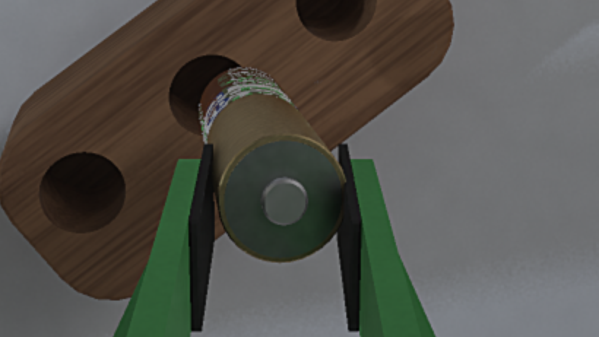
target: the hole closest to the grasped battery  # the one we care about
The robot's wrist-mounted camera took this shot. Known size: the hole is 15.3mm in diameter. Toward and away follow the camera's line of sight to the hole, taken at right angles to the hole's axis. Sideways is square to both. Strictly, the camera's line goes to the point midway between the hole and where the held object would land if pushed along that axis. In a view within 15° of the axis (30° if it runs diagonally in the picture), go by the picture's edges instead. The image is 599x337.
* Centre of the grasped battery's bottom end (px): (242, 110)
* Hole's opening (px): (211, 95)
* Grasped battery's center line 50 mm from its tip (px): (283, 199)
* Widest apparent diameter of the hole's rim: 85 px
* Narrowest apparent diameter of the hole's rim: 80 px
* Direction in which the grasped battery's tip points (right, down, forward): [-0.13, -0.06, 0.99]
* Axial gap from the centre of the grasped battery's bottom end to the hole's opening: 17.1 mm
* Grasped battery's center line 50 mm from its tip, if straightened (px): (309, 238)
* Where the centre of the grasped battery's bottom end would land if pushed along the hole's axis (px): (229, 83)
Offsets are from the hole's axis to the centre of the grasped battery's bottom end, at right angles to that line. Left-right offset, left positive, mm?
-3.9 mm
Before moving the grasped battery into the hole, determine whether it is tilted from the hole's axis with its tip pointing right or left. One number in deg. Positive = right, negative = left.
1
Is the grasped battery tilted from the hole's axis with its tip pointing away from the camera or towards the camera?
Away
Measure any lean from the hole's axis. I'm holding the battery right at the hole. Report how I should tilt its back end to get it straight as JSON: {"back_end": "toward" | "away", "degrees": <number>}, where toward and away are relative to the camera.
{"back_end": "away", "degrees": 6}
